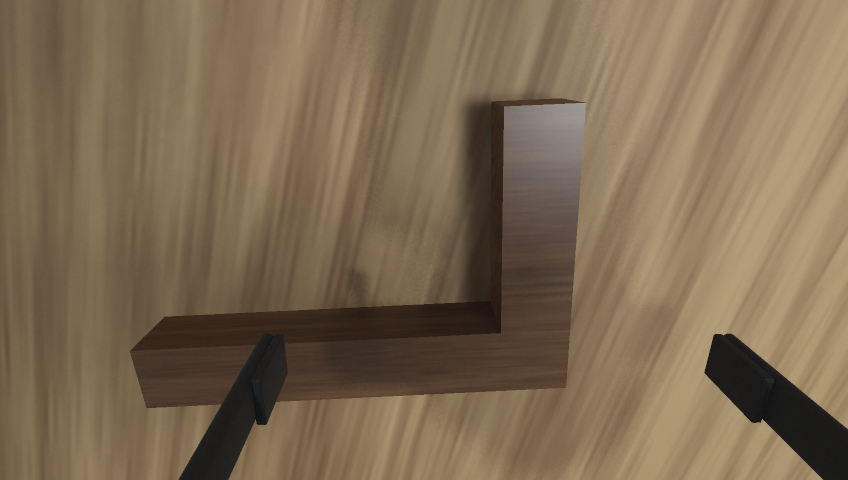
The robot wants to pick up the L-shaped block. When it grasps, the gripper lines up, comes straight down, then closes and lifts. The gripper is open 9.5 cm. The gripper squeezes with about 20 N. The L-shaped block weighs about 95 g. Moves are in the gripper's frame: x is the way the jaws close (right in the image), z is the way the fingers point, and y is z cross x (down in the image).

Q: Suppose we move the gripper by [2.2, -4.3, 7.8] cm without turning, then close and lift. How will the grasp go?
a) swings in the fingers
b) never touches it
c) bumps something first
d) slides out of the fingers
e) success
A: e

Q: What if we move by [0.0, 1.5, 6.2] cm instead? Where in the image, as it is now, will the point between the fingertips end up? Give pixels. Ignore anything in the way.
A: [467, 290]

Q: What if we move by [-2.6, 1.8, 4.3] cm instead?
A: [390, 328]

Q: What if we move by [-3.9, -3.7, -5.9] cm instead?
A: [158, 369]

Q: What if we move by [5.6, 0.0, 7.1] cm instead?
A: [618, 244]

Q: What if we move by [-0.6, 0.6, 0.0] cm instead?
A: [473, 376]

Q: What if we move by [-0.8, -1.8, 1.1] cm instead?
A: [463, 261]
